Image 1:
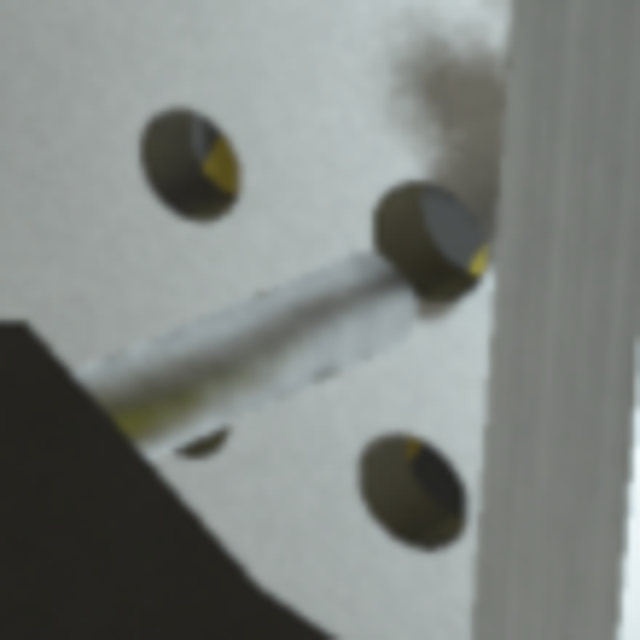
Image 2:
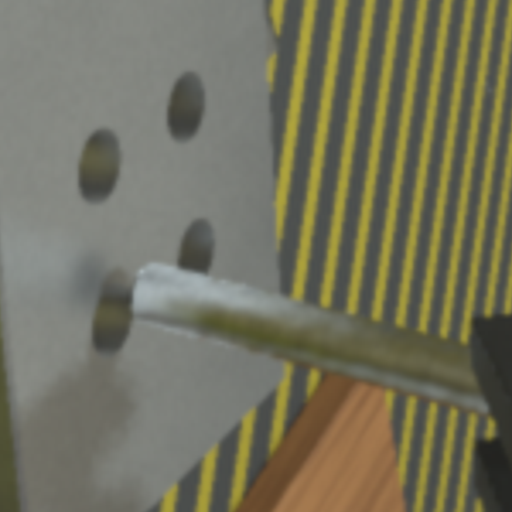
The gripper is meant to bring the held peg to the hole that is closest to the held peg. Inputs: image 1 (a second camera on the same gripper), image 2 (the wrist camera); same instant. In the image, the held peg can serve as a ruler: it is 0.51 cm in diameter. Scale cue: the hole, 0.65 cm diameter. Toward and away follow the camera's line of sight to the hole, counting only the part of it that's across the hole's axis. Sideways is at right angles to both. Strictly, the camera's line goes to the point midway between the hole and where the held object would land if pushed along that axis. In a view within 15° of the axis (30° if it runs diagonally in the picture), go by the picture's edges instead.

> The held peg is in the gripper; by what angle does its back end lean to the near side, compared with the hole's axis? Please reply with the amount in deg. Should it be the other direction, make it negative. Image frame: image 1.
2
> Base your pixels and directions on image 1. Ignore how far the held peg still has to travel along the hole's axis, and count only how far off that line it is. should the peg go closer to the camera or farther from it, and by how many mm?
closer to the camera, 2.6 mm
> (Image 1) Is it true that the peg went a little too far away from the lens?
Yes
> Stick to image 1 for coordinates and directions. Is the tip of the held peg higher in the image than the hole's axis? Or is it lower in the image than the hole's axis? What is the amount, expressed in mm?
lower, 1.3 mm
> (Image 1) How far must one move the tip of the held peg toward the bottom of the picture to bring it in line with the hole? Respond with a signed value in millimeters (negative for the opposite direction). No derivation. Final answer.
-1.3
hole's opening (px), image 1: (428, 242)
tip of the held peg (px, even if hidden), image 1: (378, 298)
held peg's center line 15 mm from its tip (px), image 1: (198, 377)
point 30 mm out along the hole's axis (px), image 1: (48, 437)
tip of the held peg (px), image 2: (140, 290)
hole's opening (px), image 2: (112, 320)
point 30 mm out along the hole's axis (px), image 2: (442, 391)
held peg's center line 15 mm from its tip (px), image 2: (300, 333)
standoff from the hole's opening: 2.3 mm
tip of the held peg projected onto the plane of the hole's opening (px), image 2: (117, 285)
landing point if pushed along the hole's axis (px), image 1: (404, 284)
